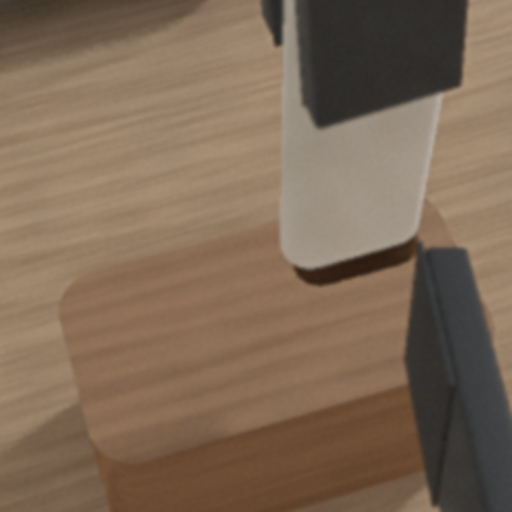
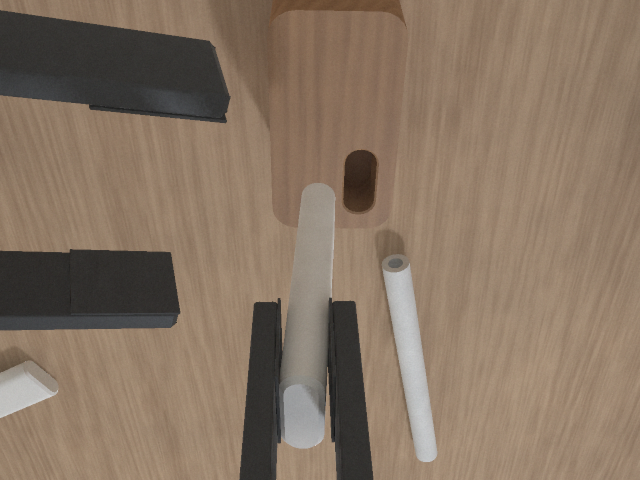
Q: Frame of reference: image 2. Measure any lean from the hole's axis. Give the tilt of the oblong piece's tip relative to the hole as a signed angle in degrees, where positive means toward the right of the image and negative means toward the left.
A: +3°
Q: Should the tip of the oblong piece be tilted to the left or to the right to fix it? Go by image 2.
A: The tip should be tilted to the left.
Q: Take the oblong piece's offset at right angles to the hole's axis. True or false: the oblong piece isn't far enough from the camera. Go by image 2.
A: True
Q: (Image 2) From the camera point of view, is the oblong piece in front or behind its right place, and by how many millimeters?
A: In front, 8 mm
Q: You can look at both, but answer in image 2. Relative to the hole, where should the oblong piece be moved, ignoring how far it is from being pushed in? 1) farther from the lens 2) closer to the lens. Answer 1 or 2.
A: 1
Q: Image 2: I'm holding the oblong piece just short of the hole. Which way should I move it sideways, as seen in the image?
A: Right.
